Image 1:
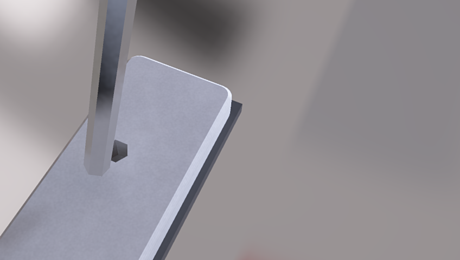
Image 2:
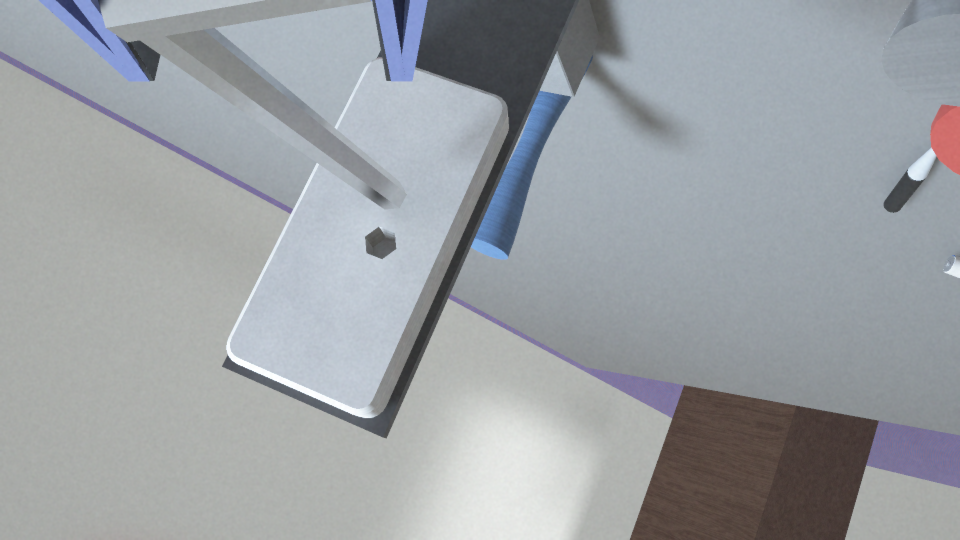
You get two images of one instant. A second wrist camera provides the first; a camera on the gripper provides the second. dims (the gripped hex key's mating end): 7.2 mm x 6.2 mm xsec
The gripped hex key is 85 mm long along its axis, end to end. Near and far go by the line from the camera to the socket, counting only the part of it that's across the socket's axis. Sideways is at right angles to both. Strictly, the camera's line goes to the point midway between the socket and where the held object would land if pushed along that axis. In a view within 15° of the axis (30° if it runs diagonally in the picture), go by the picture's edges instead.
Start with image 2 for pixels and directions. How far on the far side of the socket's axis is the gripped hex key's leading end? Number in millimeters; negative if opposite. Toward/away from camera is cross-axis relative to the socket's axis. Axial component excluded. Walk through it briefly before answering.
Image 2: leading end at [392, 196], socket at [380, 242]
Image 1: leading end at [96, 166], socket at [115, 150]
Let g be the gap along the axis, d the offset away from image 2's camera, and s the offset to the right in image 2
s ≈ 7.7 mm
In image 2 it looks 7.3 mm out along the axis: 0.36 g + 0.93 d - 0.06 s = 7.3
In image 1 it looks -3.4 mm out along the axis: 0.54 g - 0.81 d - 0.21 s = -3.4
Solving: g = 5.8 mm, d = 6.1 mm
Answer: 6.1

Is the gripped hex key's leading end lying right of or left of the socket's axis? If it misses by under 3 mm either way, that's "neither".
Right

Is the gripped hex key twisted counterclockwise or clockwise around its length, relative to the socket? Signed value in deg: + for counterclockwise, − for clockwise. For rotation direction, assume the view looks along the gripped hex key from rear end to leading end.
23
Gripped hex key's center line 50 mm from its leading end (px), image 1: [113, 34]
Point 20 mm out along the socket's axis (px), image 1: [108, 111]
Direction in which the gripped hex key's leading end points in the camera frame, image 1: [-0.25, 0.61, 0.75]
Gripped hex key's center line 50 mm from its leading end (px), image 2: [279, 109]
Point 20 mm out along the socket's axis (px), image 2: [361, 213]
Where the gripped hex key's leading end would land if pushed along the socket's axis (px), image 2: [397, 205]
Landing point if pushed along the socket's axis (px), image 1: [99, 177]
